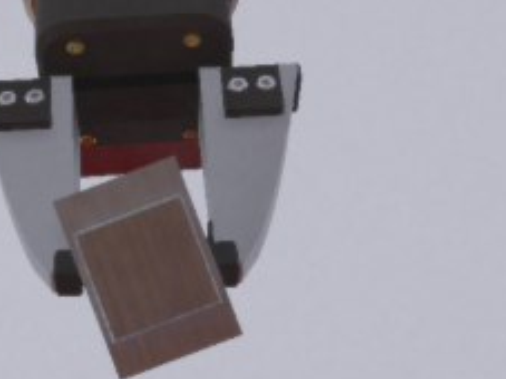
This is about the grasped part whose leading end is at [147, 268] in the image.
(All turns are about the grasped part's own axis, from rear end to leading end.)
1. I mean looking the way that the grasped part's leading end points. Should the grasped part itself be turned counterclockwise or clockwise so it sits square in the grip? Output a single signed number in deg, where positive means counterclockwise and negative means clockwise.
18
